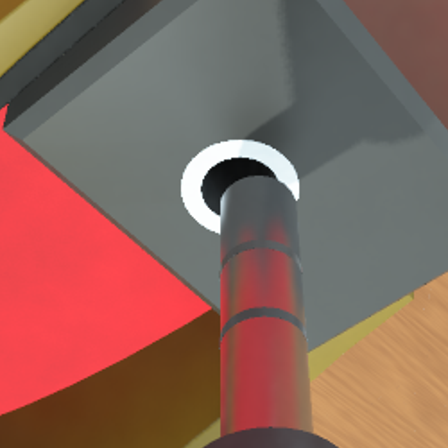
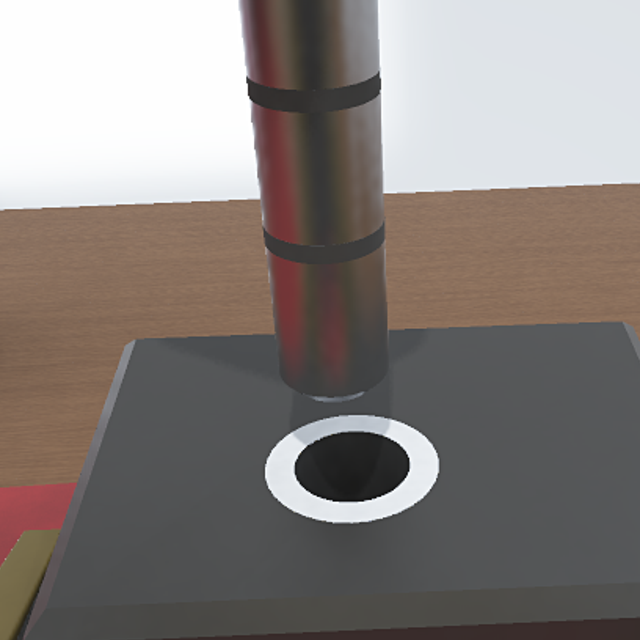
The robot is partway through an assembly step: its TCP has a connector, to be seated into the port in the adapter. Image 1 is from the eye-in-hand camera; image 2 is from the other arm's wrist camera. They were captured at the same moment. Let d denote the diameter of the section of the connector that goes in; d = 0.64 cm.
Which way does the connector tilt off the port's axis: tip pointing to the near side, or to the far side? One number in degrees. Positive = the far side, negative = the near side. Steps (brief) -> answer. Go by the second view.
Tip at (335,380)
10 mm back along its center line: (323,219)
If it were straight, that would be at (323,218)
The difference has a component of 0.1 px to the near side
At about 7.95 px/mm, that's 0.1 / 7.95 = 0.0 mm
Its back end leans asin(0.0 / 10) = 0° that way
Answer: 0
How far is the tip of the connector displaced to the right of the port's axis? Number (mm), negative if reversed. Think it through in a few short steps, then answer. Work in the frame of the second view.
Tip at (335,380), port at (352,465)
Gap along the axis ≈ 4.4 mm
Pushed straight in, it lands at (339,440)
Its miss has a component of 11.0 px left
Scale that way ≈ 16.58 px/mm
Offset = 11.0 / 16.58 = 0.7 mm
Answer: -0.7
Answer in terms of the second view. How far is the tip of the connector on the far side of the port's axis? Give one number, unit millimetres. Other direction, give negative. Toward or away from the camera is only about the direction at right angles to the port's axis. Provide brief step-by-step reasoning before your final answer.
The second view: tip at (335,380), port at (352,465)
The first view: tip at (258,200), port at (240,189)
Let g be the gap along the axis, d the offset away from the second view's camera, and s the offset to the right in the second view
s ≈ -0.7 mm
In the second view it looks 5.0 mm out along the axis: 0.79 g + 0.61 d = 5.0
In the first view it looks 0.9 mm out along the axis: 0.6 g - 0.53 d + 0.6 s = 0.9
Solving: g = 4.4 mm, d = 2.5 mm
Answer: +2.5
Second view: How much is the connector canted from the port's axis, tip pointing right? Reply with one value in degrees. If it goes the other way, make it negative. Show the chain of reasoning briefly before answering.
Tip at (335,380)
10 mm back along its center line: (323,219)
If it were straight, that would be at (323,218)
The difference has a component of 0.1 px right
At about 19.2 px/mm, that's 0.1 / 19.2 = 0.0 mm
Its back end leans asin(0.0 / 10) = 0° that way
Answer: 0
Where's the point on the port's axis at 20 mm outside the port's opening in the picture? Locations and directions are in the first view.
(243,351)
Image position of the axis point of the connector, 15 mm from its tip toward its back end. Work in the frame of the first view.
(262,324)
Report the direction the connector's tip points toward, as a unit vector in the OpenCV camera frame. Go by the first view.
[-0.05, -0.74, 0.67]
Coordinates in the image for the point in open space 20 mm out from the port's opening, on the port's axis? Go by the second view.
(330,126)
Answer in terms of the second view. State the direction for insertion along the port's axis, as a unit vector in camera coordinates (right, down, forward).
[0.01, 0.78, 0.62]
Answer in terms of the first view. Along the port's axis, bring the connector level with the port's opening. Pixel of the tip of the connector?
(257,168)
